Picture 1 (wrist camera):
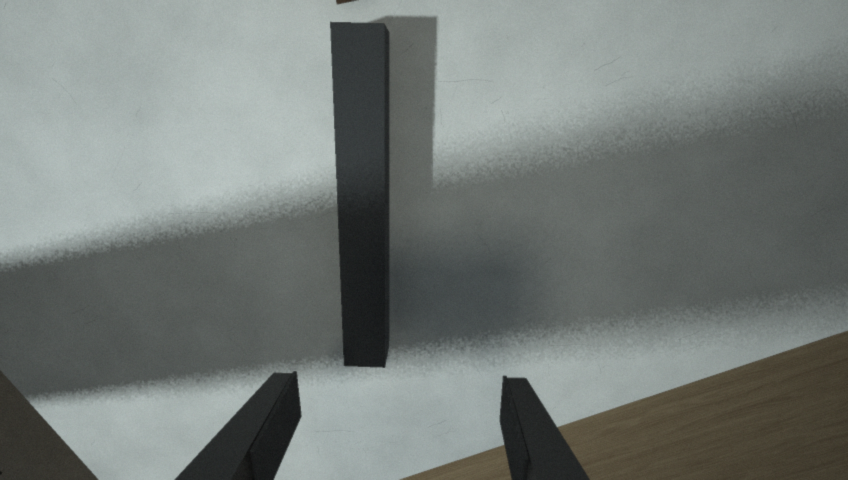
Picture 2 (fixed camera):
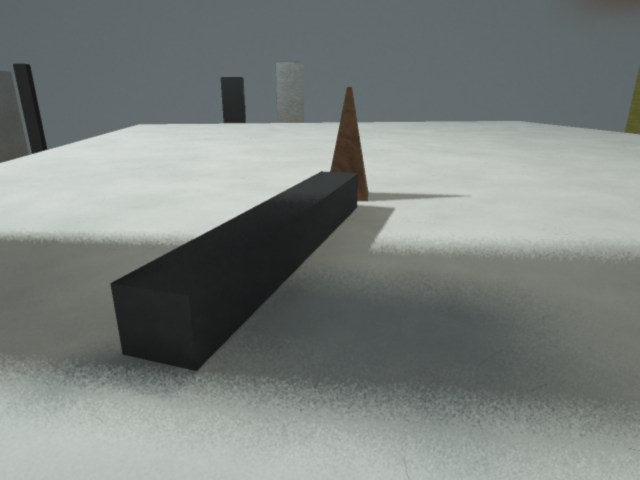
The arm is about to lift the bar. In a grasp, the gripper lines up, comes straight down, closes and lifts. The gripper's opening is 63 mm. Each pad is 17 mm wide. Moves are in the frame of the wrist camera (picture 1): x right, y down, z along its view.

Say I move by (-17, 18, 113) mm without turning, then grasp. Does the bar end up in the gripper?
Yes.
